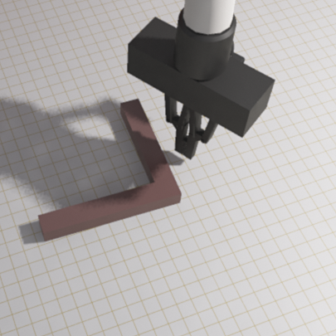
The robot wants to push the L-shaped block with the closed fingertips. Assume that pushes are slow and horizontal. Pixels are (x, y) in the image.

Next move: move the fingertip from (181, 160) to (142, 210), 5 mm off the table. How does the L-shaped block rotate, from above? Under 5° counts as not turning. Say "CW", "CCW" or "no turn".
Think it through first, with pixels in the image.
In the image, it goes mostly down.
The center of mass is at (126, 179).
The push's line passes right of the center of mass.
Pushing down, right of the center of mass, turns it clockwise.
Answer: CW
